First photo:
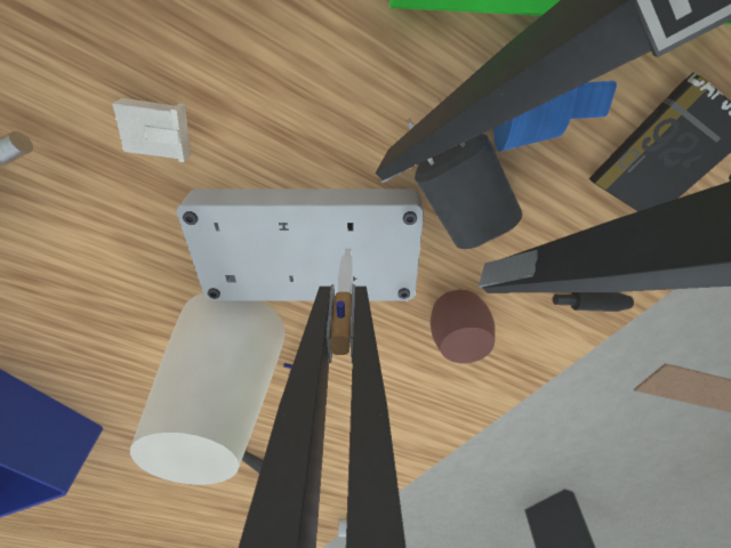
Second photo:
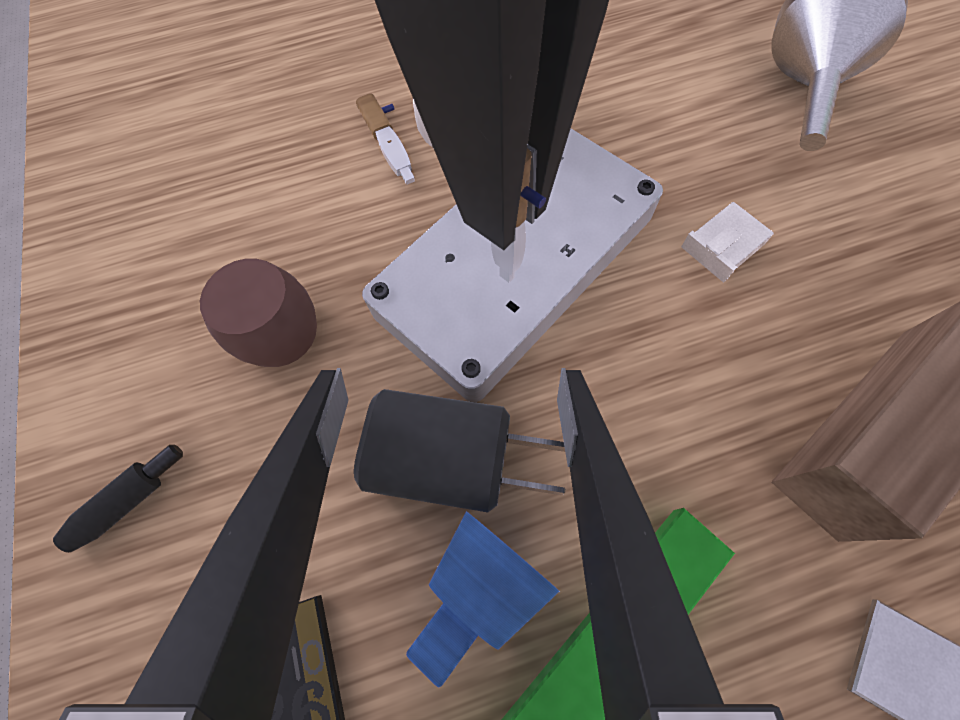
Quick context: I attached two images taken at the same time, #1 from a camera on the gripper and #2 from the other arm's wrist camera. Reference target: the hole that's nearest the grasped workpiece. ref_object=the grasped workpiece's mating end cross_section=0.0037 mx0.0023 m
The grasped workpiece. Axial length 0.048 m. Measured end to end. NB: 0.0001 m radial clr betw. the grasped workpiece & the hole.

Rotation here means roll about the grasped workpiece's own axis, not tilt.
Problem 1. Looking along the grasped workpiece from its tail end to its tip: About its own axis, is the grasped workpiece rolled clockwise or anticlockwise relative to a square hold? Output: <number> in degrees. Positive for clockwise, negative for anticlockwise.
0
